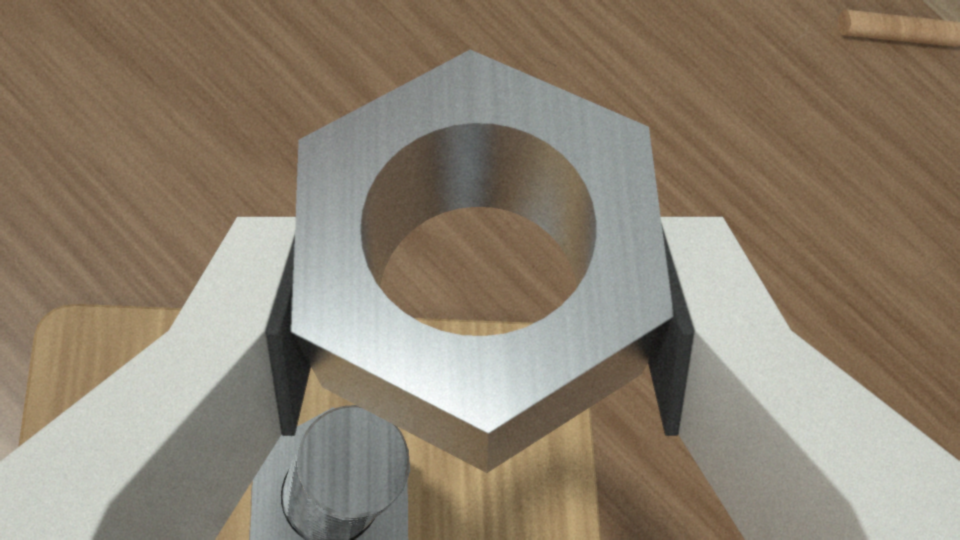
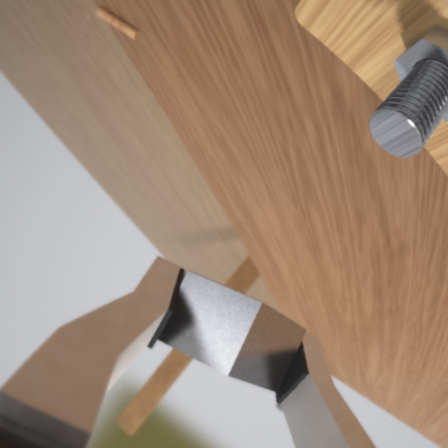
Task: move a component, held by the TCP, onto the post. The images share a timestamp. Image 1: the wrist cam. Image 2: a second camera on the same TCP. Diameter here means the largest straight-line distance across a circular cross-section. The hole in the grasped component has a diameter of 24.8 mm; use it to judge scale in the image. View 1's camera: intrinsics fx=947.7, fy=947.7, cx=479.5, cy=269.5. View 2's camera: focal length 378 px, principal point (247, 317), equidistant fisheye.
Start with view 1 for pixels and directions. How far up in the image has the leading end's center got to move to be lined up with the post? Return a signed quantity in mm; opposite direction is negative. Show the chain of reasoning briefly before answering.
Leading end at (478, 295), post at (354, 459)
Gap along the axis ≈ 87.0 mm
Pushed straight on, it lands at (378, 439)
Its miss has a component of 21.7 px up in the image
Scale that way ≈ 4.85 px/mm
Offset = 21.7 / 4.85 = 4.5 mm
Answer: -4.5

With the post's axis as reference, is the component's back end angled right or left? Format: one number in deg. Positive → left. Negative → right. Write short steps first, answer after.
Leading end at (478, 295)
20 mm back along its center line: (478, 226)
If it were straight, that would be at (523, 231)
The difference has a component of 44.2 px left
At about 9.18 px/mm, that's 44.2 / 9.18 = 4.8 mm
Its back end leans asin(4.8 / 20) = 14° that way, so its leading end points right
Answer: 14

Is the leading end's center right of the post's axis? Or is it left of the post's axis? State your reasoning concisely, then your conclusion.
Leading end at (478, 295), post at (354, 459)
Gap along the axis ≈ 87.0 mm
Pushed straight on, it lands at (378, 439)
Its miss has a component of 22.8 px right
Scale that way ≈ 4.85 px/mm
Offset = 22.8 / 4.85 = 4.7 mm
Answer: Right
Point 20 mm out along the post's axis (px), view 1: (367, 439)
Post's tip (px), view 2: (394, 135)
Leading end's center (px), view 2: (240, 300)
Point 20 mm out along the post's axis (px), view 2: (370, 165)
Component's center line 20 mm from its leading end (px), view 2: (212, 359)
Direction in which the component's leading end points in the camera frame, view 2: [0.43, -0.90, 0.06]
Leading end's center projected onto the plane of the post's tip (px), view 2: (379, 130)
